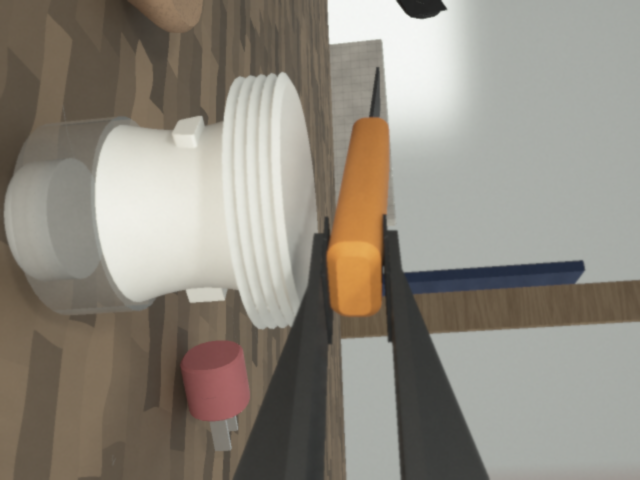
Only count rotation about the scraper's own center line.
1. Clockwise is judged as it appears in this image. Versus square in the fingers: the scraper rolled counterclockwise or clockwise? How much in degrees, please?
Clockwise, 1°

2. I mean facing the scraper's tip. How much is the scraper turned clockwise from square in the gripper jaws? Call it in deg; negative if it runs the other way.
-1
